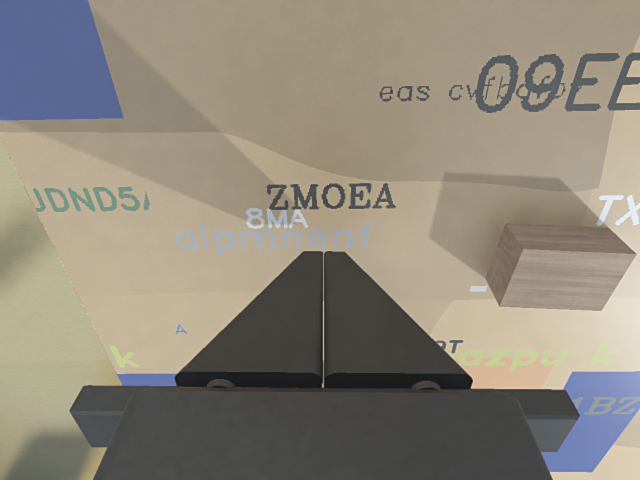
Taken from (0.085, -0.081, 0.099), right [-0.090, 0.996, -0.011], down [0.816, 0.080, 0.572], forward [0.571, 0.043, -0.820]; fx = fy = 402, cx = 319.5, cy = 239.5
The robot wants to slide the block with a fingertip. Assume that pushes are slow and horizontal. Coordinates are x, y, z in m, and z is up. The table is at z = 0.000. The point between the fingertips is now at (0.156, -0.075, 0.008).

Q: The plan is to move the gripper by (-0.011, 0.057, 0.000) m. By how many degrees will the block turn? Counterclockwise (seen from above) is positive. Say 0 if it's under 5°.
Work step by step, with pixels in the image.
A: The push goes from (323, 260) to (533, 246).
In the image, it goes mostly right.
The center of mass is at (553, 267). Projected to the push's height, it's at (556, 271).
The push's line passes above the center of mass.
Pushing right, above the center of mass, turns it clockwise.
Answer: -19

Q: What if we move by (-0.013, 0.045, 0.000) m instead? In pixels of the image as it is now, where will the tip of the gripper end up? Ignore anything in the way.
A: (491, 236)
